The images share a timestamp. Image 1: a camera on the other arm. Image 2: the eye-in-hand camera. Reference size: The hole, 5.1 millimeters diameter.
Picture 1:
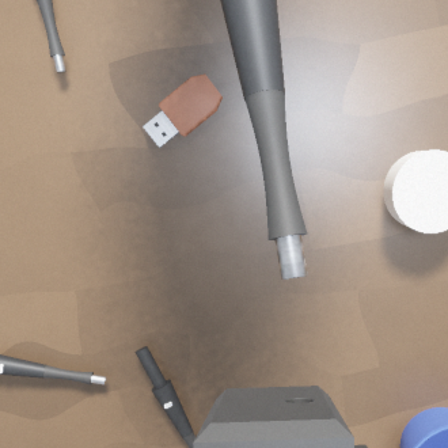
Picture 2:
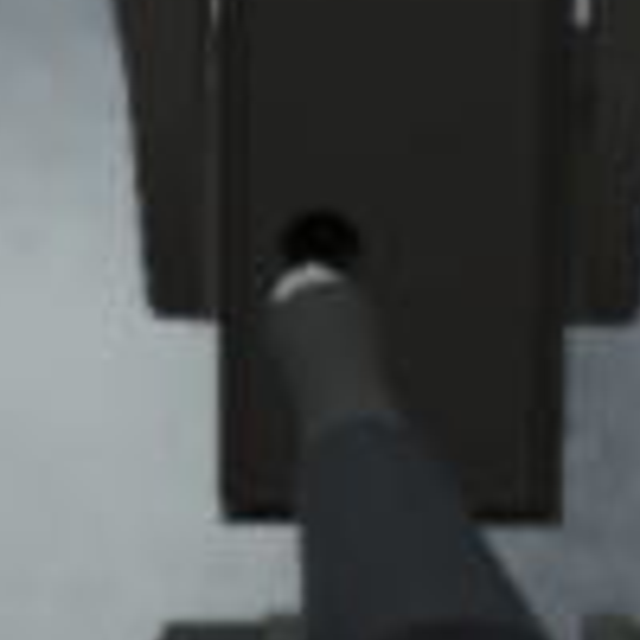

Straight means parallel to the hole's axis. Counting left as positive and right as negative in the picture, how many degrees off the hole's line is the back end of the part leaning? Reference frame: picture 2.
-8°
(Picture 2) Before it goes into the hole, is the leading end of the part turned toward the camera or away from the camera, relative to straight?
away
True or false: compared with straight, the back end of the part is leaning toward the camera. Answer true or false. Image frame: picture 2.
true
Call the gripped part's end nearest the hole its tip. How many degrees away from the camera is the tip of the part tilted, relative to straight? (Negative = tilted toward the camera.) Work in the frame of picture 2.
2°
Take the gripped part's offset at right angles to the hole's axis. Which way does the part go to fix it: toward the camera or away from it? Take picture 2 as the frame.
Away from the camera, 3.1 mm.
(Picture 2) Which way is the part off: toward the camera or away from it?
Toward the camera, 3.1 mm.
